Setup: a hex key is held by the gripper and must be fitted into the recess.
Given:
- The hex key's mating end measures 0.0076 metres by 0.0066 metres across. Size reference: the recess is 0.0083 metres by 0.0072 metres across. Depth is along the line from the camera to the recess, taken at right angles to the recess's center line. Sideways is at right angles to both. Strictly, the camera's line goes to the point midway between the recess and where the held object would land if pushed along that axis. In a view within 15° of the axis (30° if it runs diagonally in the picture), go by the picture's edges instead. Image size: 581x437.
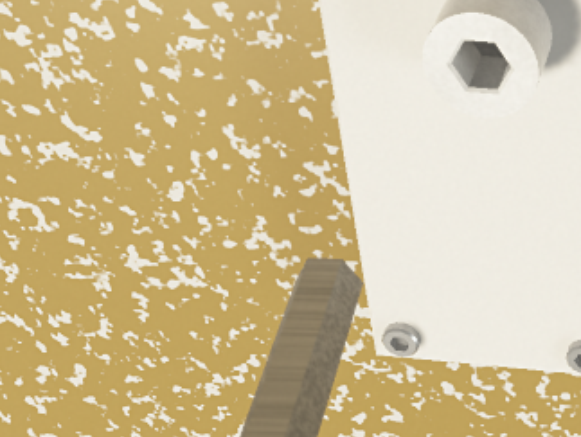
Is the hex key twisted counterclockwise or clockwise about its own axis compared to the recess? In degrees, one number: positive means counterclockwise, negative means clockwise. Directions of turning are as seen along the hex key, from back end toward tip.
0
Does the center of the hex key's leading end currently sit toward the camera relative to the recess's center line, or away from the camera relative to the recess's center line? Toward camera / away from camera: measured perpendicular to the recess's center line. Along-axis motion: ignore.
Away
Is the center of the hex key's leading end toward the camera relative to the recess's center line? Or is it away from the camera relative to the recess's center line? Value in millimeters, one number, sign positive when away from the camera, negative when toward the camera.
5.0
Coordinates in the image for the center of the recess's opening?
(480, 66)
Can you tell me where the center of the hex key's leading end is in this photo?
(330, 279)
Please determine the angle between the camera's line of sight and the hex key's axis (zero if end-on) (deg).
41°
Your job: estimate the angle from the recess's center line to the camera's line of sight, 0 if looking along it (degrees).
33°
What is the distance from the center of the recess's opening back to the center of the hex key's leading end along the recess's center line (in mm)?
44.9 mm
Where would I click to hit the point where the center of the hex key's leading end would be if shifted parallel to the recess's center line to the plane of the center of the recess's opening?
(428, 75)
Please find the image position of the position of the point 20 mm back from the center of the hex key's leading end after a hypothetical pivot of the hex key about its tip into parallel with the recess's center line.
(271, 402)
